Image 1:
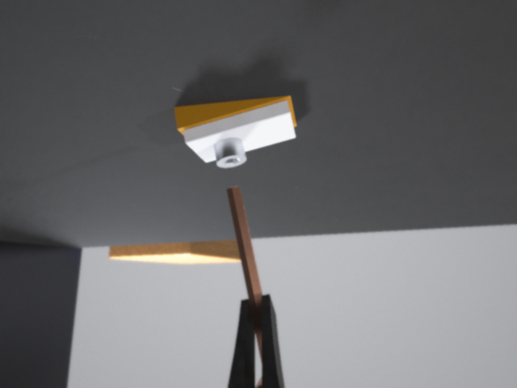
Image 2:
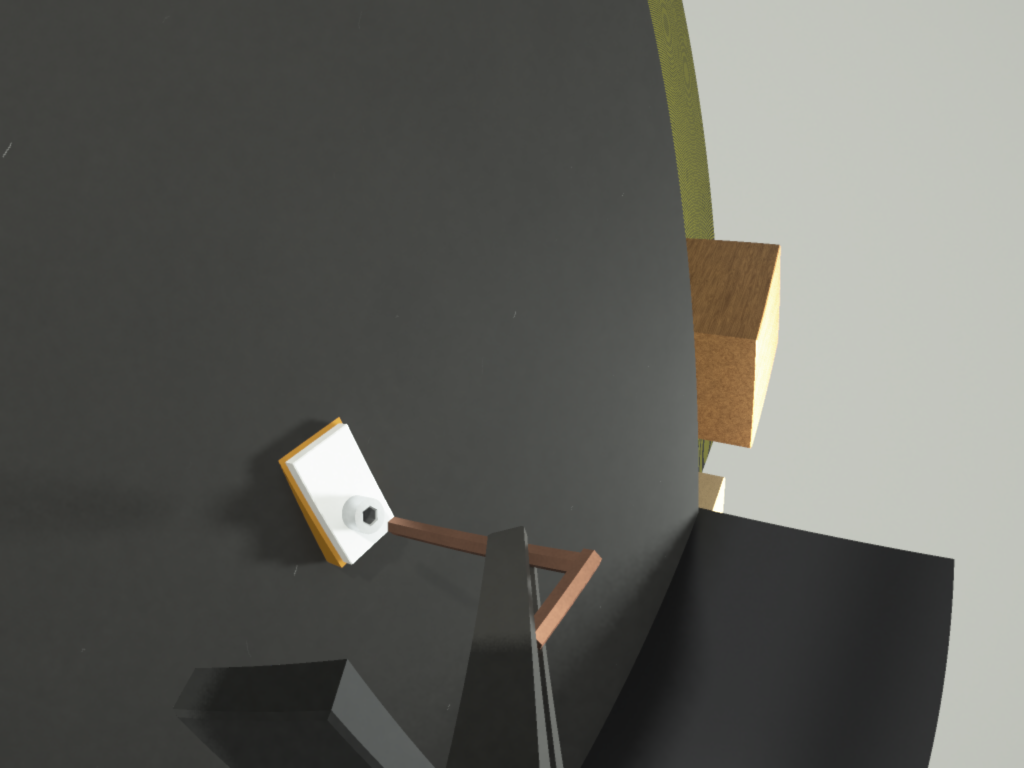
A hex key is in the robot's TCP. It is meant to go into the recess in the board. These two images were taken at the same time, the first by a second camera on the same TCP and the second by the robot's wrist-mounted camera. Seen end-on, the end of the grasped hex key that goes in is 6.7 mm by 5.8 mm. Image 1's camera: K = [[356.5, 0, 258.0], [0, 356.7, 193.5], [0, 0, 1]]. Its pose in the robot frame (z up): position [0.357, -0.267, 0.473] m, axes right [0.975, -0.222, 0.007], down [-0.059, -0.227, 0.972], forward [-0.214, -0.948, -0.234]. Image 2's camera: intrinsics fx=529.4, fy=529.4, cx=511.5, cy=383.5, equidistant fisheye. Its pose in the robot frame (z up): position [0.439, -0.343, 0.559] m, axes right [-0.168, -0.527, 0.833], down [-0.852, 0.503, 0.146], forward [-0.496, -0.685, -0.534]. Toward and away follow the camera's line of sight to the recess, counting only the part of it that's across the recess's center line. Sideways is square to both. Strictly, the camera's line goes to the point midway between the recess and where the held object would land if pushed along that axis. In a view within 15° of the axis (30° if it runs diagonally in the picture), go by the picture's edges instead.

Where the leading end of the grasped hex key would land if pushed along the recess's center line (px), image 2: (371, 520)

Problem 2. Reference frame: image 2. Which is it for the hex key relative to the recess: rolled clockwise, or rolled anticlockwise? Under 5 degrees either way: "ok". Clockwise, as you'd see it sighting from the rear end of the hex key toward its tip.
ok
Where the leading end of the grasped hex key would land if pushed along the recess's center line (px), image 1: (228, 162)

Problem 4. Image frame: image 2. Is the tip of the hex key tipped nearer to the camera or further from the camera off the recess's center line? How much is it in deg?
0 degrees
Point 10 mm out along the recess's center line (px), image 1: (235, 181)
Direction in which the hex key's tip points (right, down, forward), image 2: [-0.78, 0.04, 0.62]
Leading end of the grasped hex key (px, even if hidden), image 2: (393, 525)
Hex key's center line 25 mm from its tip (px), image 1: (244, 241)
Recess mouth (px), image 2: (370, 516)
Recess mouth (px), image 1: (231, 161)
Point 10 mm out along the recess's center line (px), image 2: (386, 520)

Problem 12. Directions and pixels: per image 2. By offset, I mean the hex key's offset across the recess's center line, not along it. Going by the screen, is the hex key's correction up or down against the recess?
The correction is up on the screen.

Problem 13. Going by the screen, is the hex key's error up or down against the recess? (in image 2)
The error is down on the screen.
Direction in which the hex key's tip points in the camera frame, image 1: [-0.21, -0.94, 0.27]
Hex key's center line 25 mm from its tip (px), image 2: (440, 536)
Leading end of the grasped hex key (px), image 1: (233, 188)
